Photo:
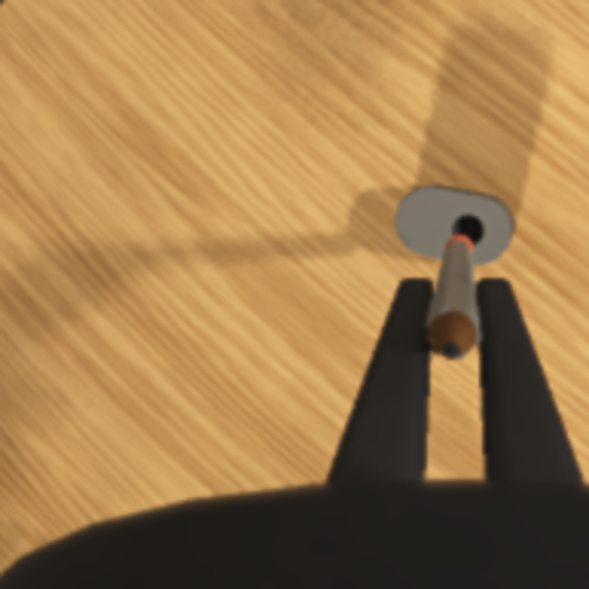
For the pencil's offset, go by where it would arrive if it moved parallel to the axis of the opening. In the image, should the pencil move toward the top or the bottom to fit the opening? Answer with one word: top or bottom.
top
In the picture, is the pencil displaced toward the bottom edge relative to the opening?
Yes
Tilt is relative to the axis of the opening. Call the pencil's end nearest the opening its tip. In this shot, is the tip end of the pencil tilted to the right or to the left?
It's tilted to the left.
